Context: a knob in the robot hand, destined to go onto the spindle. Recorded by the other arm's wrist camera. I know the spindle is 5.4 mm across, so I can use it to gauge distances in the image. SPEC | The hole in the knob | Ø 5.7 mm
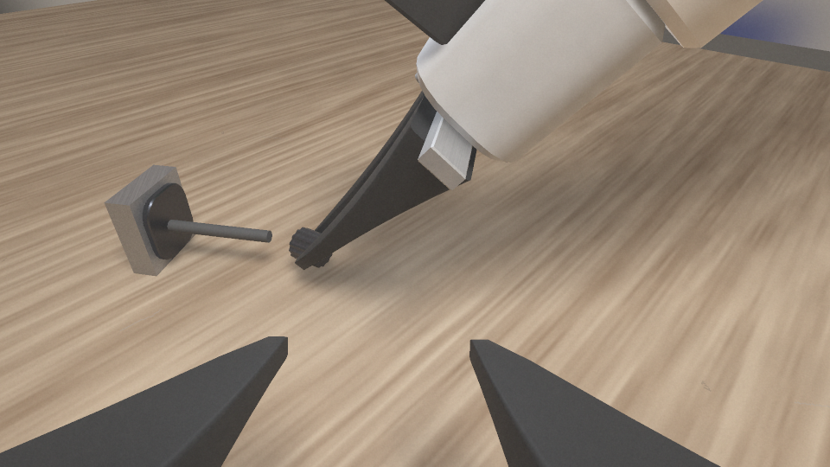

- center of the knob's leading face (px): (300, 242)
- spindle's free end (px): (269, 236)
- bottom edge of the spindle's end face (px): (268, 242)
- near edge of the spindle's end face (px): (266, 236)
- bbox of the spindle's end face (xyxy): [266, 230, 272, 242]
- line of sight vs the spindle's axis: 65 degrees
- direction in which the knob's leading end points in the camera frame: [-0.86, -0.29, 0.41]
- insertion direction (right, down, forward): [-0.98, -0.11, 0.15]
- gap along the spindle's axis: 1.26 cm
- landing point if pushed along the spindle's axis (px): (273, 239)
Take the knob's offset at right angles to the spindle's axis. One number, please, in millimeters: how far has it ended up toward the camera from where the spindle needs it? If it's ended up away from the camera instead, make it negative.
-4.3 mm
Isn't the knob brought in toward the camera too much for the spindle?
No
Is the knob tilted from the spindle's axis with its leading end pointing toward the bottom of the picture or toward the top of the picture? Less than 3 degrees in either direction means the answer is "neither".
up
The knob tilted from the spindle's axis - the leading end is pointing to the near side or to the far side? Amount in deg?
far side, 16 degrees
